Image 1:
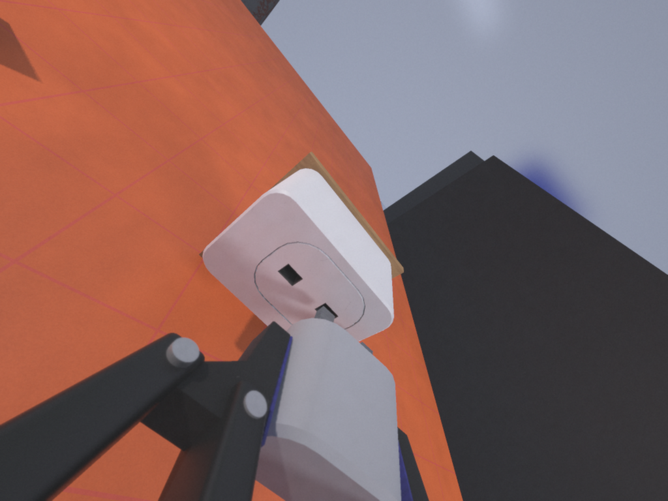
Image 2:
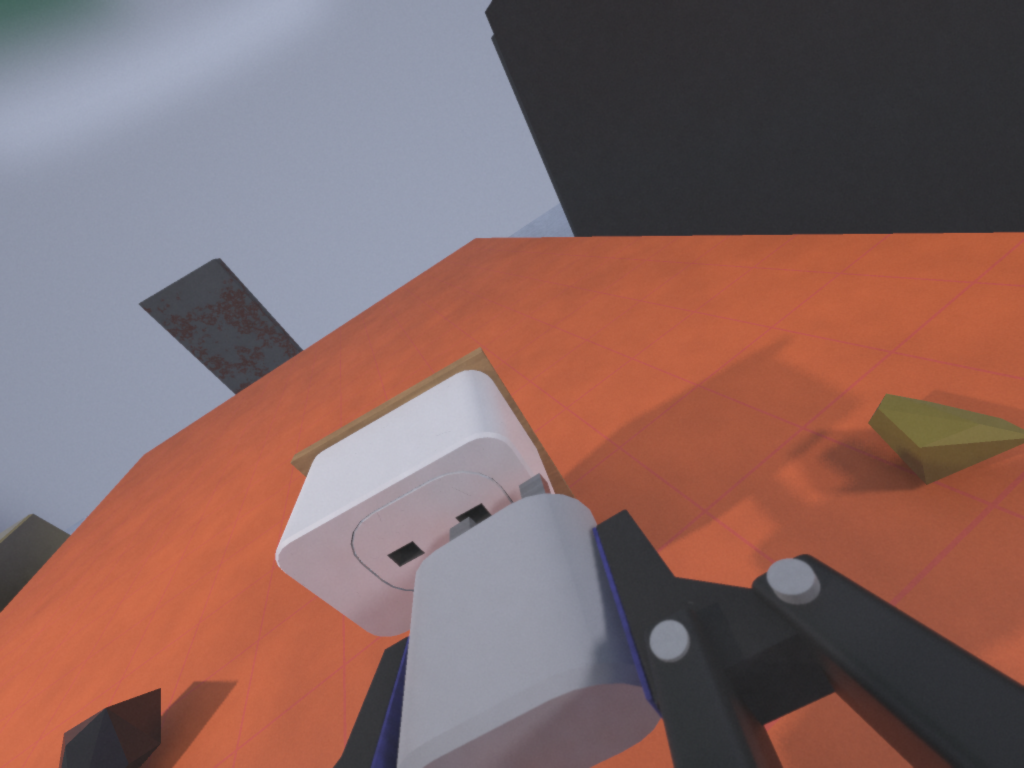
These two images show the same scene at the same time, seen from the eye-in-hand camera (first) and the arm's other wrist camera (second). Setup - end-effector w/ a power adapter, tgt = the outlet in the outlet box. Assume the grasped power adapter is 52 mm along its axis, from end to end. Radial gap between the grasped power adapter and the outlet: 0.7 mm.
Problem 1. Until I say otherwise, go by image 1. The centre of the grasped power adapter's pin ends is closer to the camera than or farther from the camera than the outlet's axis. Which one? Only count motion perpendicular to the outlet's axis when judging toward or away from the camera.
farther

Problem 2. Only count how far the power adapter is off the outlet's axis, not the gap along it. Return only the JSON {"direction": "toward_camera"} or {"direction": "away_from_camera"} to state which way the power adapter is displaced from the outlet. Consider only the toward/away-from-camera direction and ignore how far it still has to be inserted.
{"direction": "away_from_camera"}

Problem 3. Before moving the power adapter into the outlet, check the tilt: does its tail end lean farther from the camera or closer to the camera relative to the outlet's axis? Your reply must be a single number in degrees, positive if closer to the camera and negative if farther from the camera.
+3

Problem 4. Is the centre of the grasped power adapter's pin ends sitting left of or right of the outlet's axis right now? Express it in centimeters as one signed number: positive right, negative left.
+1.79

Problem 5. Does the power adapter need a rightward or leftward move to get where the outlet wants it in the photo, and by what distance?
Leftward, 17.9 mm

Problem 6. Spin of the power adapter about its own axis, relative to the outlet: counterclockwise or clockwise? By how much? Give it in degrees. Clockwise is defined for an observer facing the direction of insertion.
counterclockwise, 6°

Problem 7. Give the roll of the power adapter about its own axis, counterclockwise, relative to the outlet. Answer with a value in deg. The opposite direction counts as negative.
+6
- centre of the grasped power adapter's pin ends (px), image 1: (345, 330)
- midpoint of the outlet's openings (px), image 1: (308, 294)
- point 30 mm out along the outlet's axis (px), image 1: (284, 355)
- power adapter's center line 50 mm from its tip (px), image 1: (317, 482)
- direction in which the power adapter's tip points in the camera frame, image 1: [0.17, -0.41, 0.90]
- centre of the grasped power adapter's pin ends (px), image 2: (497, 504)
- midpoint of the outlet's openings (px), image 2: (439, 535)
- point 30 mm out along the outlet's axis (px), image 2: (443, 645)
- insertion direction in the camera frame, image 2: [-0.19, -0.44, 0.88]
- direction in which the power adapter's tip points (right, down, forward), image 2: [-0.13, -0.44, 0.89]
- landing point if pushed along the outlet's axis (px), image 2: (495, 493)
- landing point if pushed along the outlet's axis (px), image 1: (346, 323)
